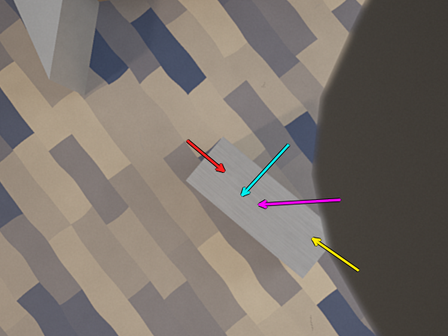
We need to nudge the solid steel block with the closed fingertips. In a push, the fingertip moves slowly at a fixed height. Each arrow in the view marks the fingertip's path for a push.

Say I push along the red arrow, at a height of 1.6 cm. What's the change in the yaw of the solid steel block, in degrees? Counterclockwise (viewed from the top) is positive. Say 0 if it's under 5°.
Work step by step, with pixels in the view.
The push goes from (187, 141) to (223, 170).
In the view, it goes mostly right.
The center of mass is at (263, 204).
The push's line passes through the center of mass.
Pushing right, through the center of mass, slides it with almost no turn.
Answer: 0
